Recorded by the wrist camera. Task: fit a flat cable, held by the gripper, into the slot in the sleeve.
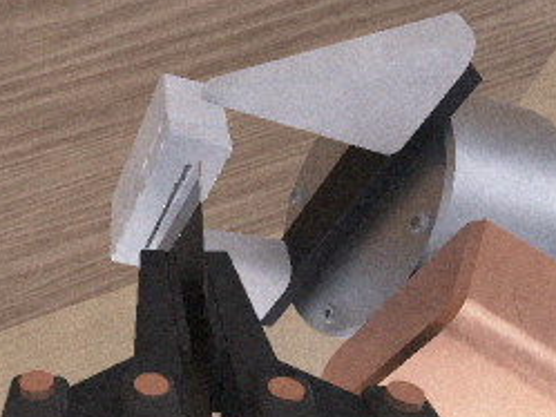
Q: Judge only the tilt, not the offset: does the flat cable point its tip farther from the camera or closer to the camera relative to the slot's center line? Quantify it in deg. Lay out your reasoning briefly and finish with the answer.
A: Tip at (176, 201)
10 mm back along its center line: (177, 240)
If it were straight, that would be at (179, 234)
The difference has a component of 5.7 px farther from the camera
At about 3.39 px/mm, that's 5.7 / 3.39 = 1.7 mm
Its rear end leans asin(1.7 / 10) = 10° that way, so its tip points closer to the camera
=> Closer, 10°
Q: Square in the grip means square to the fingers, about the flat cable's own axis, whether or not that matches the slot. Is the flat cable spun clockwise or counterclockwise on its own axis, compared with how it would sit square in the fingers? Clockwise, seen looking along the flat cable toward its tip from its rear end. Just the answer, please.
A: Clockwise
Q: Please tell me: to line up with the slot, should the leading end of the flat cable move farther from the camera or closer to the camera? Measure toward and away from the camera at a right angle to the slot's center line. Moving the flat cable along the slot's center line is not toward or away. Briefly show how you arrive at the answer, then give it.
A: Tip at (176, 201), slot at (165, 210)
Gap along the axis ≈ 4.1 mm
Pushed straight in, it lands at (175, 189)
Its miss has a component of 19.9 px closer to the camera
Scale that way ≈ 3.33 px/mm
Offset = 19.9 / 3.33 = 6.0 mm
=> Farther
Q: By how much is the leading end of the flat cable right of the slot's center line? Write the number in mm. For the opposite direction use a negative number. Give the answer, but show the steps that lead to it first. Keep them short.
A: Tip at (176, 201), slot at (165, 210)
Gap along the axis ≈ 4.1 mm
Pushed straight in, it lands at (175, 189)
Its miss has a component of 11.1 px right
Scale that way ≈ 4.53 px/mm
Offset = 11.1 / 4.53 = 2.5 mm
=> 2.5
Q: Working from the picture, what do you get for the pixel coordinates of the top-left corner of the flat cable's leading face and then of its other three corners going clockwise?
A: (196, 163), (199, 164), (159, 234), (156, 234)
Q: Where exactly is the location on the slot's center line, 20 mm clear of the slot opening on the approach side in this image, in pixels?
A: (171, 276)
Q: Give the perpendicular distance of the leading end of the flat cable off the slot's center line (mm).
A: 6.5 mm
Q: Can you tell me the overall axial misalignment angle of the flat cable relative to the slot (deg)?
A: 10°
